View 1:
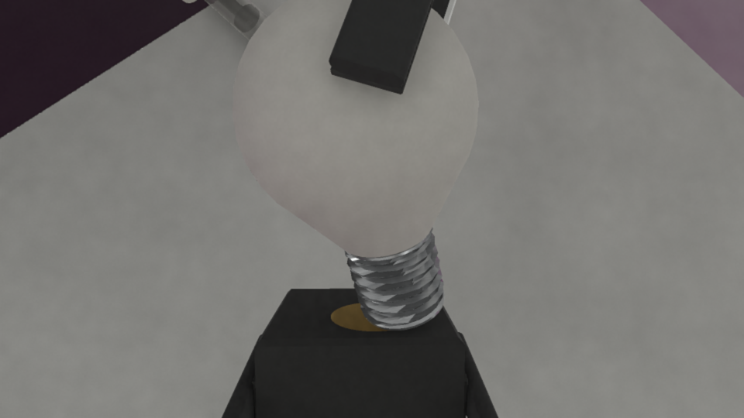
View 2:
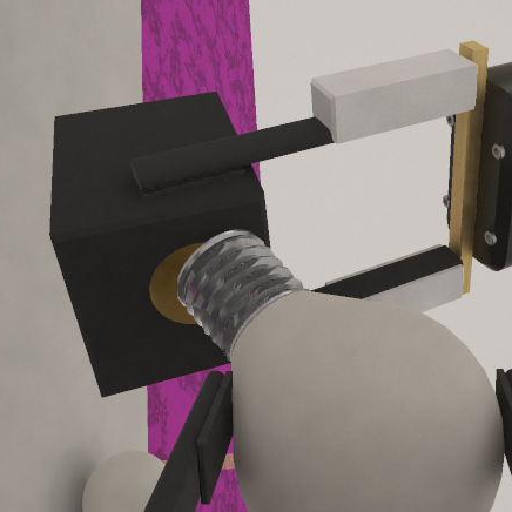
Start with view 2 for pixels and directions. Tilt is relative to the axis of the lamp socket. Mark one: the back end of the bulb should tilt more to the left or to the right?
left
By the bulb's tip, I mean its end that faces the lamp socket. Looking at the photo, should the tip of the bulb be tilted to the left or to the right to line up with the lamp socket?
To the right.
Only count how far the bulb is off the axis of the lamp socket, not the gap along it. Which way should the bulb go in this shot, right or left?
It should go left.
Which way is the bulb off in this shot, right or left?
It's off to the right.
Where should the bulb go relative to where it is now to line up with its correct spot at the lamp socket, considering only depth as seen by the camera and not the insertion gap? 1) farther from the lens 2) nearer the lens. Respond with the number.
1
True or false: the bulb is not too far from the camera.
True
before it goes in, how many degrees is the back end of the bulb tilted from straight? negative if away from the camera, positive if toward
-15.6°
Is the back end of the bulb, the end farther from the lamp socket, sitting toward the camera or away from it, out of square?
Away from it
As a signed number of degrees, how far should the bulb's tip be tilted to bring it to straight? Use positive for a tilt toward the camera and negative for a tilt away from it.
-15.6°
